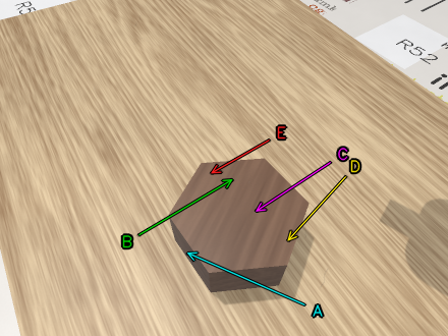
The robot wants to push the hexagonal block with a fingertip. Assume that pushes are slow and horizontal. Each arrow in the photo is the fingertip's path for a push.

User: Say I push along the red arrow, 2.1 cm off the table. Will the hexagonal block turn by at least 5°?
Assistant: Yes.
